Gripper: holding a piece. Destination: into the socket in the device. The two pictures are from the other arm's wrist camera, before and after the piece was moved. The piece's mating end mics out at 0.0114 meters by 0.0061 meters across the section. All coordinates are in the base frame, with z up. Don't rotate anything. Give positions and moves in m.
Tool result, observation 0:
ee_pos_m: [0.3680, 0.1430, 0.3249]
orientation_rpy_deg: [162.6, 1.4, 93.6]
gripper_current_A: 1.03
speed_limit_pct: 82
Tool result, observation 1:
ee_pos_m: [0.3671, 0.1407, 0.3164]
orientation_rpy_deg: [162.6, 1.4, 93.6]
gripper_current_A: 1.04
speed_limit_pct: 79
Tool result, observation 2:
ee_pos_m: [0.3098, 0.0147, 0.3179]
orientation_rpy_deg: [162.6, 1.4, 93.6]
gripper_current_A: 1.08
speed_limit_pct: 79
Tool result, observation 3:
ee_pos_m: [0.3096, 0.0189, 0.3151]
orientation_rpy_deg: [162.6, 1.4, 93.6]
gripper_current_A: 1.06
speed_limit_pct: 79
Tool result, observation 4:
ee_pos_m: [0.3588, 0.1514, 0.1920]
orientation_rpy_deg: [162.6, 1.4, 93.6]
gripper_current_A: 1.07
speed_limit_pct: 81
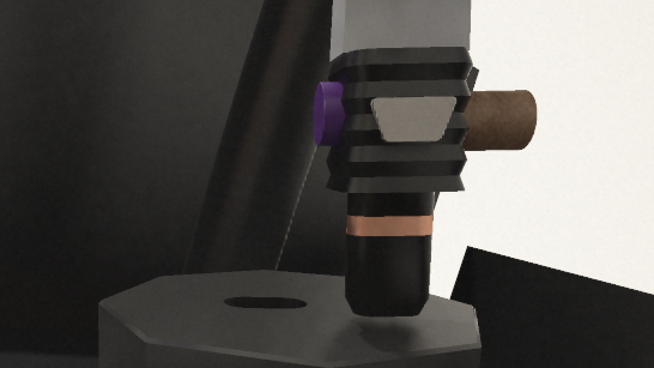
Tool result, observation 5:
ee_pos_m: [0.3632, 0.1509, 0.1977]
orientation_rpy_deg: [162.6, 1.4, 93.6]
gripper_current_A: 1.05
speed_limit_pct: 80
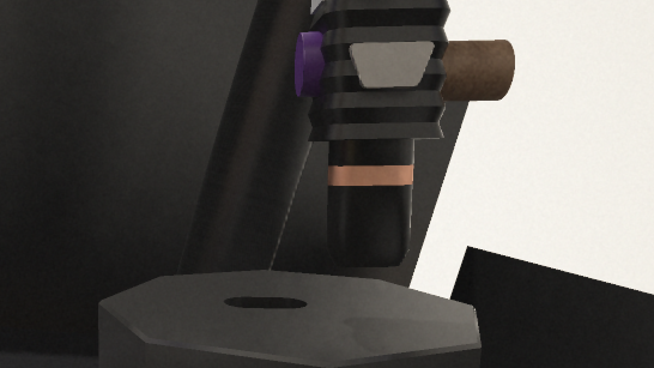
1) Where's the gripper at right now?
[0.3632, 0.1509, 0.1977]
